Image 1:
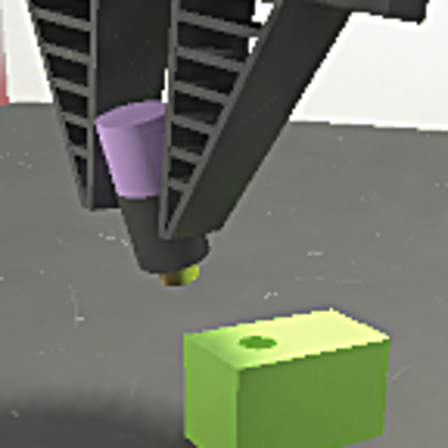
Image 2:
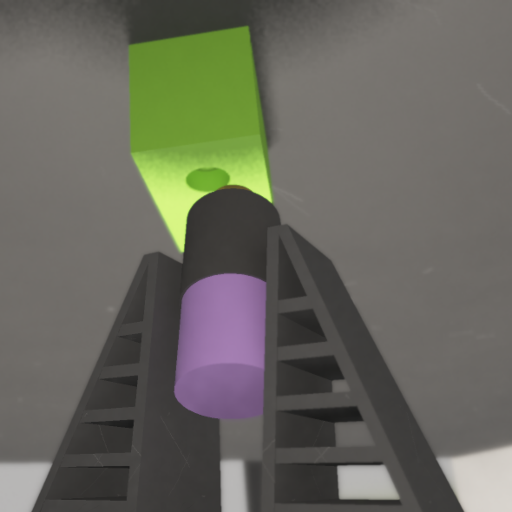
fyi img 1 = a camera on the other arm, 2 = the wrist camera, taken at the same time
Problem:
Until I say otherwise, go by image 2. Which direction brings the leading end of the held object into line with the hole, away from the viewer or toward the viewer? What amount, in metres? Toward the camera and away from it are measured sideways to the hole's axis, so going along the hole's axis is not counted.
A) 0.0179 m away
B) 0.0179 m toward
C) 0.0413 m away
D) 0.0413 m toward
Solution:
A

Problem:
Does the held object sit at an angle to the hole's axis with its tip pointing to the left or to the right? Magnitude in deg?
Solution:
4.5 deg right

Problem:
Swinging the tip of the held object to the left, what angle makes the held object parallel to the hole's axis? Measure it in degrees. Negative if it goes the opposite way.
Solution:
4.5

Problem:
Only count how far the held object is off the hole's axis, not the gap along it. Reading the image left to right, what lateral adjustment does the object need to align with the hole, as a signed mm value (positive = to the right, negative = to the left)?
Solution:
-4.8 mm

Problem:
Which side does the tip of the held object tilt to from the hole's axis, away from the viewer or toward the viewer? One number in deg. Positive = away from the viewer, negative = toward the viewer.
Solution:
16.6

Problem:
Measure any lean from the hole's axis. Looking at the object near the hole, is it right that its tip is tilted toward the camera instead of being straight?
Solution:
No
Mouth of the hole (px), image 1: (257, 342)
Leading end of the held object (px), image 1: (180, 277)
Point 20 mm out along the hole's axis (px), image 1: (259, 264)
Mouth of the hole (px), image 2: (208, 180)
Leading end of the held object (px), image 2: (234, 203)
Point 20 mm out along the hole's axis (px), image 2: (213, 262)
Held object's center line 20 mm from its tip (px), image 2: (232, 287)
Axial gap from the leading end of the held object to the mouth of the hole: 0.0169 m
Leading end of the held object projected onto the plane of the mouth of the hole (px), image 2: (227, 126)
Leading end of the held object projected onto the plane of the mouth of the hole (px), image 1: (181, 344)
